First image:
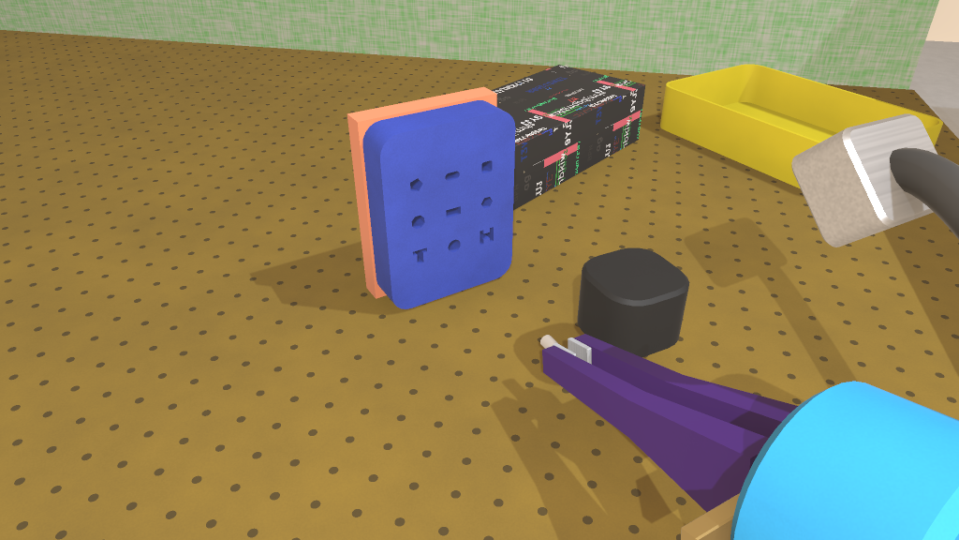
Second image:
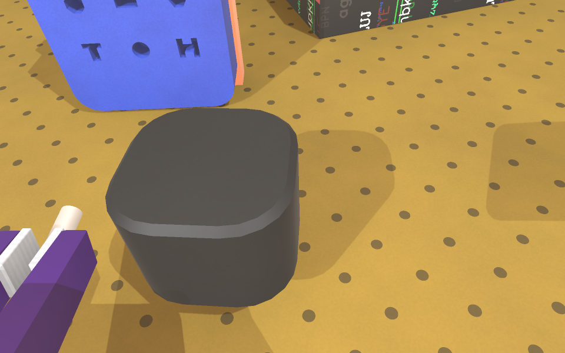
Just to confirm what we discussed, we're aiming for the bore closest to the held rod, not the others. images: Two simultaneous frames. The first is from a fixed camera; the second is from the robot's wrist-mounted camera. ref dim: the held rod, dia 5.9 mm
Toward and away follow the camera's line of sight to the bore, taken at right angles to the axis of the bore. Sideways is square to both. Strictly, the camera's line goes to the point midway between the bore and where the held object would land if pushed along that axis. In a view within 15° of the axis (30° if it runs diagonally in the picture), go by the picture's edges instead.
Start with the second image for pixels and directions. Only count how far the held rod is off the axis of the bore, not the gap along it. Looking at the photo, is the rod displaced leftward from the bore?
No

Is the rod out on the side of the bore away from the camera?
Yes
